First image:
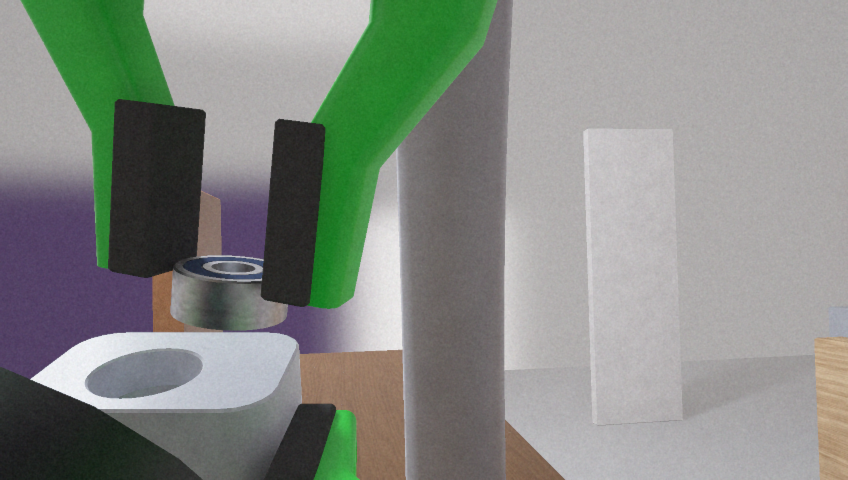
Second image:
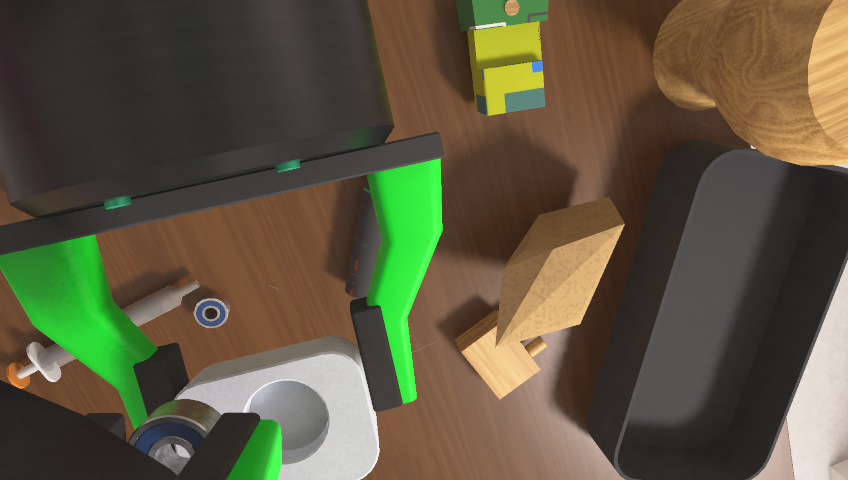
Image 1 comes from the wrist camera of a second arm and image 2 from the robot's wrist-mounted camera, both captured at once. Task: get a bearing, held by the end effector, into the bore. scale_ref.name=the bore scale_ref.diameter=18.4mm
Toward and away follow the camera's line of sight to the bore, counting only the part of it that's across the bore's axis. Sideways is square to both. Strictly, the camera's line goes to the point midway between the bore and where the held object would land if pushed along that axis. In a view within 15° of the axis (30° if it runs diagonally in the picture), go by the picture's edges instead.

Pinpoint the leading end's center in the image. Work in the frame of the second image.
(187, 441)
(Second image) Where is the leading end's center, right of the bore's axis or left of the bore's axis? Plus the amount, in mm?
Left, 16.0 mm
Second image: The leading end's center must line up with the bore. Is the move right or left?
Right
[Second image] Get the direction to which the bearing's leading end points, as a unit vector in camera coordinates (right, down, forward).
[-0.01, -0.15, 0.99]
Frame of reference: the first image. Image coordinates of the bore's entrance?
(146, 371)
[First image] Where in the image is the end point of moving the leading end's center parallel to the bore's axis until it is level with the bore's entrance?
(236, 384)
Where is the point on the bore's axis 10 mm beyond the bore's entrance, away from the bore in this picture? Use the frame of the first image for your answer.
(140, 317)
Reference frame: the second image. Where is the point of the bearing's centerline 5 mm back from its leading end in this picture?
(177, 454)
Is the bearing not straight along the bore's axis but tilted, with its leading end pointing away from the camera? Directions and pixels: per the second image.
No
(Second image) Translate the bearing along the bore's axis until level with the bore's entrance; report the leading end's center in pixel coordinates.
(203, 420)
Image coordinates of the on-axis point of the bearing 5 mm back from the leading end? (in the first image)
(232, 282)
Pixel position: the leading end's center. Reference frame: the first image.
(230, 312)
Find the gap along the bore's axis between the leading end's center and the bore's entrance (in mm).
12.8 mm
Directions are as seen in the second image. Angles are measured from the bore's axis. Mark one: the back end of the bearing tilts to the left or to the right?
left
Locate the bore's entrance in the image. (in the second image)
(285, 421)
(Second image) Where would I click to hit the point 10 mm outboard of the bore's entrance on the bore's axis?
(280, 438)
